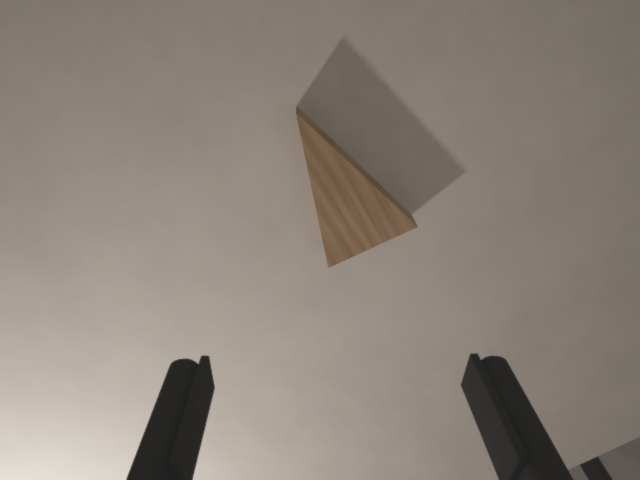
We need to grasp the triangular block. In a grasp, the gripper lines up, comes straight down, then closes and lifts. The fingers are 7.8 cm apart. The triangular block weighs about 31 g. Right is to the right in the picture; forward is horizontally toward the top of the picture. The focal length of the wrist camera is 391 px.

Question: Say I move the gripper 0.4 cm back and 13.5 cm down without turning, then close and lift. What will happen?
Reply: A finger hits the triangular block on the way in.

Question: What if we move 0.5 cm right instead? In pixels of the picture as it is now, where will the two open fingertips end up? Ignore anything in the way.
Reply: (230, 371) and (481, 368)

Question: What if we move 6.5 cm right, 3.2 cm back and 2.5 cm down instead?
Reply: (396, 374) and (584, 372)
